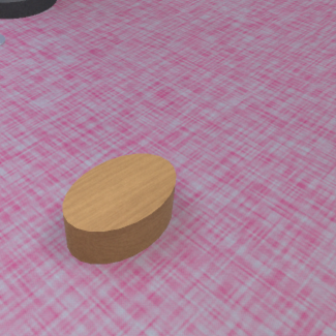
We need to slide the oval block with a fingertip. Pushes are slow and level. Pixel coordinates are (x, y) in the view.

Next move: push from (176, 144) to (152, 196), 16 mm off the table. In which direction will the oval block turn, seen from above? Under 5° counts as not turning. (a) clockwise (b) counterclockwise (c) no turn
a
